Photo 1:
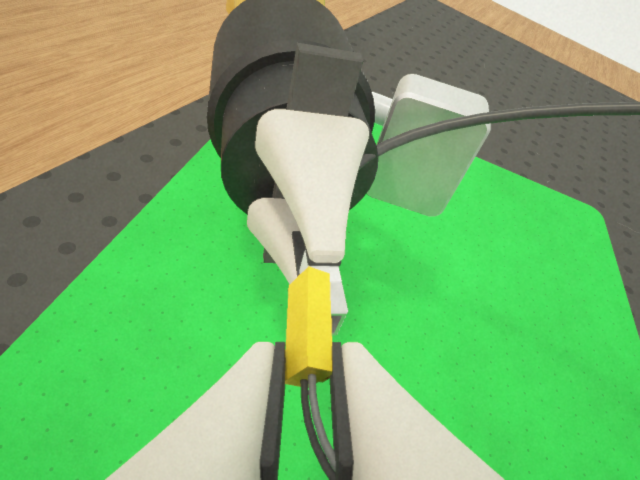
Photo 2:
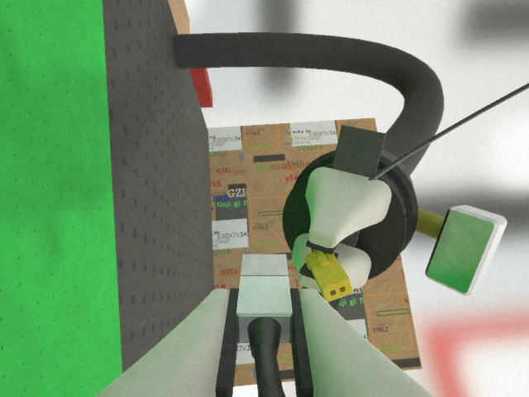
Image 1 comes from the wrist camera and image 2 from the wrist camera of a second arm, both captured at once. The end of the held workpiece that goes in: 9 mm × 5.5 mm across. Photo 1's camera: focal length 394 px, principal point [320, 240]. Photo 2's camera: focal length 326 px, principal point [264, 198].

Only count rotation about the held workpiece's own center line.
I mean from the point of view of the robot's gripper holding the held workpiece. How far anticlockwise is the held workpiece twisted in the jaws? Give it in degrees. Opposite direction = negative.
-29
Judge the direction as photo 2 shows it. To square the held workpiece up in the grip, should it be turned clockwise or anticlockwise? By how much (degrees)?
clockwise, 29 degrees
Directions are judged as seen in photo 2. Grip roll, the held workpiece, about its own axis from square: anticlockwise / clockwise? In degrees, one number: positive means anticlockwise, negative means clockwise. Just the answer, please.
29
